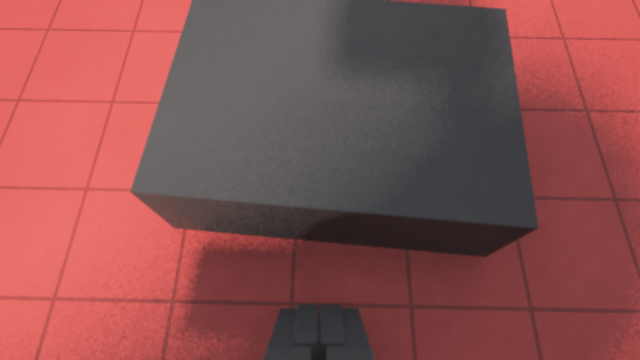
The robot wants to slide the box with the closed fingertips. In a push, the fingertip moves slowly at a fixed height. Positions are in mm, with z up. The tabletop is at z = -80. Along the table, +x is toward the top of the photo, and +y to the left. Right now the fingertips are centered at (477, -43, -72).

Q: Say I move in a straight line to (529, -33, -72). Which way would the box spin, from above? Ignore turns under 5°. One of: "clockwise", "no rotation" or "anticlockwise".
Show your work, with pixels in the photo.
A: The push goes from (319, 324) to (288, 166).
In the photo, it goes mostly up.
The center of mass is at (338, 119). Projected to the push's height, it's at (336, 133).
The push's line passes left of the center of mass.
Pushing up, left of the center of mass, turns it clockwise.
Answer: clockwise

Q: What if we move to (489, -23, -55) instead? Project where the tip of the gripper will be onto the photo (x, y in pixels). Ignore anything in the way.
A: (241, 272)
